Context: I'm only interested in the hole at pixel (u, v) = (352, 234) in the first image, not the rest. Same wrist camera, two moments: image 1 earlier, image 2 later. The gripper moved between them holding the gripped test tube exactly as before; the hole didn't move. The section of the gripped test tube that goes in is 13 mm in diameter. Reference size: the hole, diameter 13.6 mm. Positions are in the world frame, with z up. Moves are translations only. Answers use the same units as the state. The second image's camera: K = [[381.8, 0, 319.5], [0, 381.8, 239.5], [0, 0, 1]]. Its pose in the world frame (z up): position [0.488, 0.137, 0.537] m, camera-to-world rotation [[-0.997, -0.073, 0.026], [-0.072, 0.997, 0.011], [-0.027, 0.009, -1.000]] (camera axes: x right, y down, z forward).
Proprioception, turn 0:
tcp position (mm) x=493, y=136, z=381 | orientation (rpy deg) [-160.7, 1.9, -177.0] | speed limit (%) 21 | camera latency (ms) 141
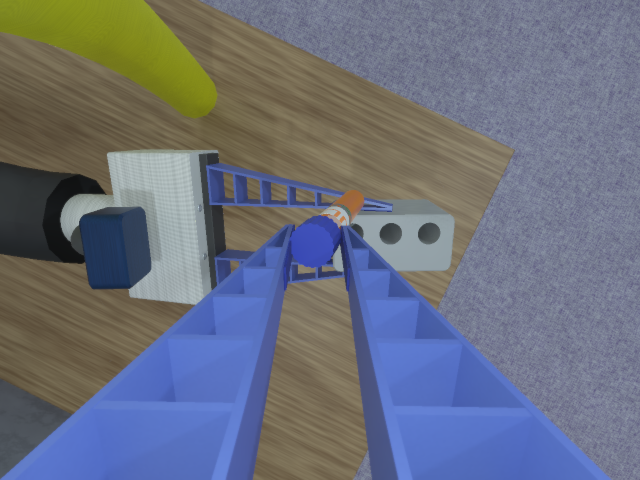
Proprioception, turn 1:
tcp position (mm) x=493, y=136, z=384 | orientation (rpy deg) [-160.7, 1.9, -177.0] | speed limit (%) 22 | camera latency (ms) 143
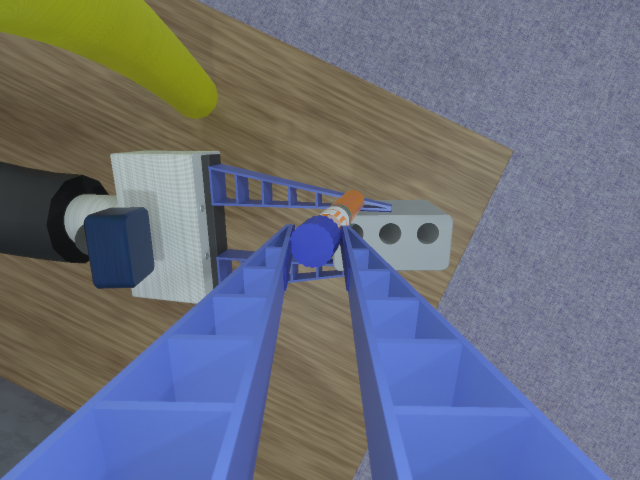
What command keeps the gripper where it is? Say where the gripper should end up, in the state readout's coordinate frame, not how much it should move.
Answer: x=493, y=136, z=384

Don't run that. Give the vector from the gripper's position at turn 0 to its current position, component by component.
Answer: x=0, y=0, z=3
